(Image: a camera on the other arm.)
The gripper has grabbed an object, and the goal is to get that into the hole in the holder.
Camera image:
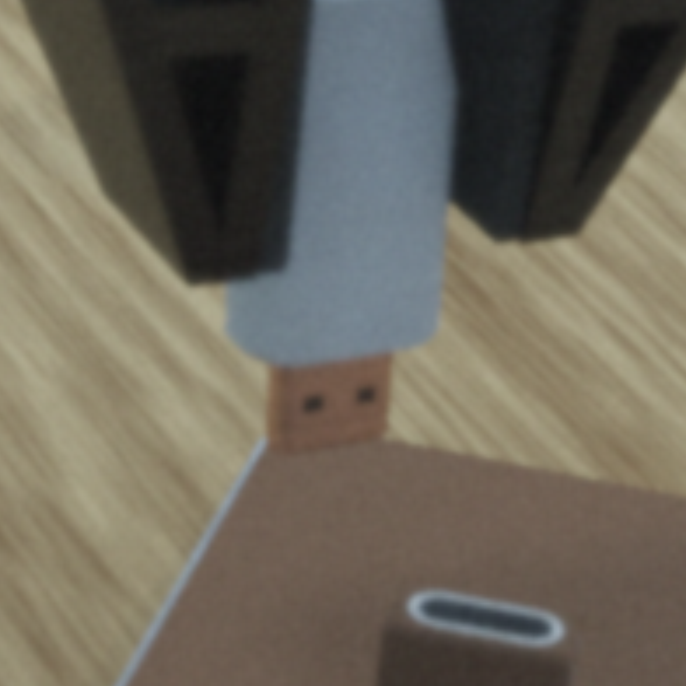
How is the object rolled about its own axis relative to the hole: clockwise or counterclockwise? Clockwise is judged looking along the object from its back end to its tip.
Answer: Counterclockwise
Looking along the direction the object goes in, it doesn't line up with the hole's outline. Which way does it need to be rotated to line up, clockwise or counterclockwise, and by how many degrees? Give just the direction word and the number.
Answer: clockwise 41
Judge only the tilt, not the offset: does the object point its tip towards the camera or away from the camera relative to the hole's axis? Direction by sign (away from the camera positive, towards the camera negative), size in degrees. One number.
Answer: 0
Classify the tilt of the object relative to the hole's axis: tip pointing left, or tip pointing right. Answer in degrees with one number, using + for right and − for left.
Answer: +2
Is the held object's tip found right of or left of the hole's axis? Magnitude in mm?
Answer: 11.2 mm left
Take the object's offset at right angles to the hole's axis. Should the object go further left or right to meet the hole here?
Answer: right
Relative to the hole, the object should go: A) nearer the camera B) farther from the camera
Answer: A
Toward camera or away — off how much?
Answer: 2.4 mm away from the camera.
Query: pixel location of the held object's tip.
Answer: [327, 439]
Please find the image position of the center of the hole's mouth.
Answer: [485, 618]
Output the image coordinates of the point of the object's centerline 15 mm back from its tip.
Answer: [339, 211]
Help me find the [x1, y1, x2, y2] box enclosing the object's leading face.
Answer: [265, 424, 387, 456]
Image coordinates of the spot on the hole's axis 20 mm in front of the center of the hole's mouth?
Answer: [525, 334]
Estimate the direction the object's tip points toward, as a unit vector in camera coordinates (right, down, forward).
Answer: [-0.13, 0.83, 0.54]
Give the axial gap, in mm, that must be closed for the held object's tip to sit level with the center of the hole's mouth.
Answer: 10.1 mm
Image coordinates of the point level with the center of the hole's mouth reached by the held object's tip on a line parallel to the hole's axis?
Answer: [314, 579]
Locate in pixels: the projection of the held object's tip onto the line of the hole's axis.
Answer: [505, 480]
